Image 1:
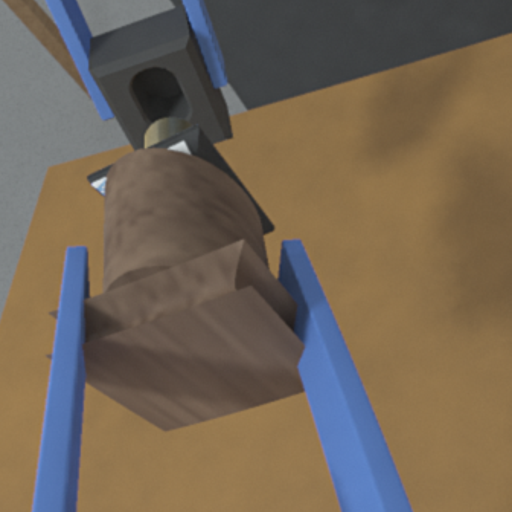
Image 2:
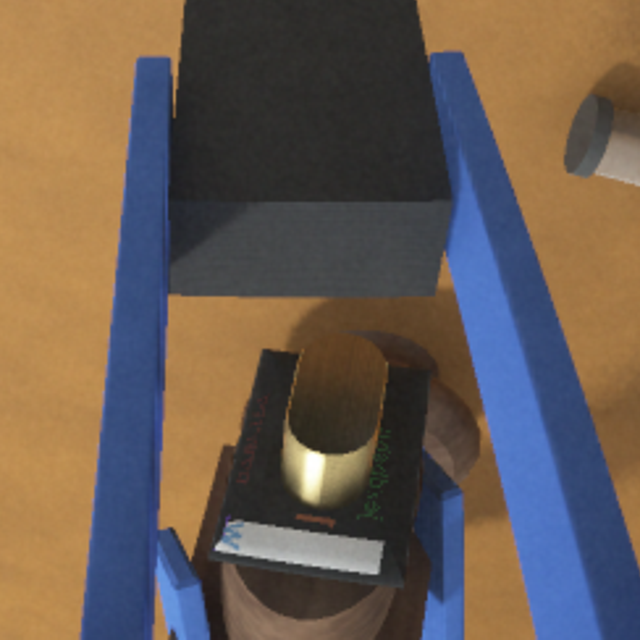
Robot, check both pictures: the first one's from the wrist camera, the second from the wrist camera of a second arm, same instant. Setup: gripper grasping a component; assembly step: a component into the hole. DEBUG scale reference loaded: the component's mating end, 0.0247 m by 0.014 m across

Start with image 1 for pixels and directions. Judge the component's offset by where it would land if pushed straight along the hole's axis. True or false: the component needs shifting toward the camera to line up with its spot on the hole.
False
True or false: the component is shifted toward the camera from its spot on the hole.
True
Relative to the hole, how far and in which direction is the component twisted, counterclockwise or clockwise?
It's twisted 10° counterclockwise.
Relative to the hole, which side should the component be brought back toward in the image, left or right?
Left
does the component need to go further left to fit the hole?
yes
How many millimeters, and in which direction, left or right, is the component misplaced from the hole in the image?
4.3 mm, right
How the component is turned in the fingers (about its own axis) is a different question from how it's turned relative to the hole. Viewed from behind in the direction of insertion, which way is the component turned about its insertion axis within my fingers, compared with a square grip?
Anticlockwise
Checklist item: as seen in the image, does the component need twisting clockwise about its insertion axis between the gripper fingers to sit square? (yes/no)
Yes
